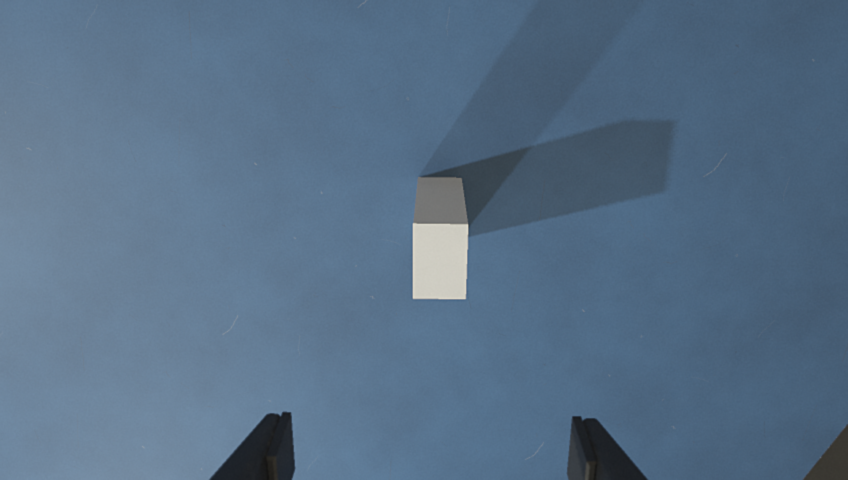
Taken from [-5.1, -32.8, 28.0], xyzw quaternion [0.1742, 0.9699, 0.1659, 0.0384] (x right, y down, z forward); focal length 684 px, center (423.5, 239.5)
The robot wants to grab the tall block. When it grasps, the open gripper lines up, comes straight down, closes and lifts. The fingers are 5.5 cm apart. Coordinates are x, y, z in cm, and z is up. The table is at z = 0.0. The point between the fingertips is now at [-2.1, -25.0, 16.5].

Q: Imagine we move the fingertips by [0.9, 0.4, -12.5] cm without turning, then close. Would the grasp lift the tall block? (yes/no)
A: yes

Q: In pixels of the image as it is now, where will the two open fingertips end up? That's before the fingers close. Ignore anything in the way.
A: [342, 251] and [488, 253]
